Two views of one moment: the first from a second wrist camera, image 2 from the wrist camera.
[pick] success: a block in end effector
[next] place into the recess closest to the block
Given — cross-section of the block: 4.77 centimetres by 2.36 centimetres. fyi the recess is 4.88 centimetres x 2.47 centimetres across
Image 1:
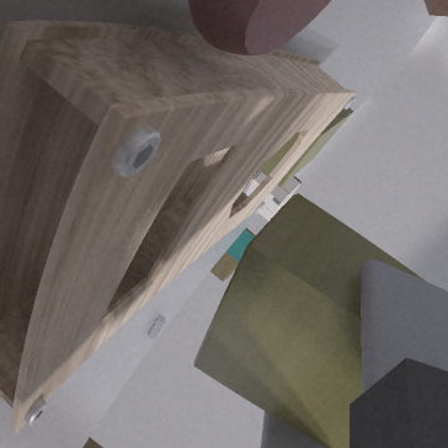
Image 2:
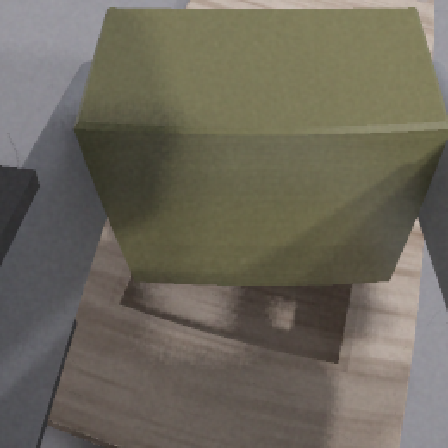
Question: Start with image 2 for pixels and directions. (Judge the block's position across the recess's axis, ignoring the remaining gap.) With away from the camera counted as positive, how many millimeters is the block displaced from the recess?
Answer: 5 mm
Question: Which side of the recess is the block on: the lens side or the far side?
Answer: the far side
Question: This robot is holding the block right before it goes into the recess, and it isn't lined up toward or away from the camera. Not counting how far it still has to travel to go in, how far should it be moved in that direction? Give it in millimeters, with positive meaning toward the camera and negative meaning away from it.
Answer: +5 mm
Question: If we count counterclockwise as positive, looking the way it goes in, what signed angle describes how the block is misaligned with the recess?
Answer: 13°
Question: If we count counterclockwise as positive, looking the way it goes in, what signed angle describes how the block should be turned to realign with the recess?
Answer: -13°
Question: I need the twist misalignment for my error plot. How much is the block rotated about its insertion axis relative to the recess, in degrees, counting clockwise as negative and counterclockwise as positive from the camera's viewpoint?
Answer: 13°
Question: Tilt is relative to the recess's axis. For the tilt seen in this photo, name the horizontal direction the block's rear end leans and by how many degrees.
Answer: Left, 8°
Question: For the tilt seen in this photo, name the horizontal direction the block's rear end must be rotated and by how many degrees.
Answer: Right, 8°
